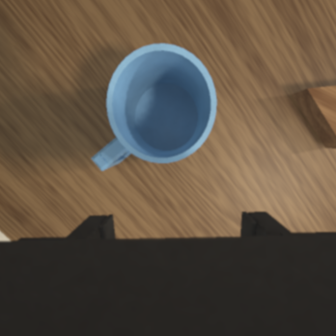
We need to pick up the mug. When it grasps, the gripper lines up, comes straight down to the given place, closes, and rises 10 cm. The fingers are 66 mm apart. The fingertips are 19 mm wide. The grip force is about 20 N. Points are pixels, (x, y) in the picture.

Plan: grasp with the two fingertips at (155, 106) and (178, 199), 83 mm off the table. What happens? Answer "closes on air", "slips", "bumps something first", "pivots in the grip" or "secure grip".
secure grip
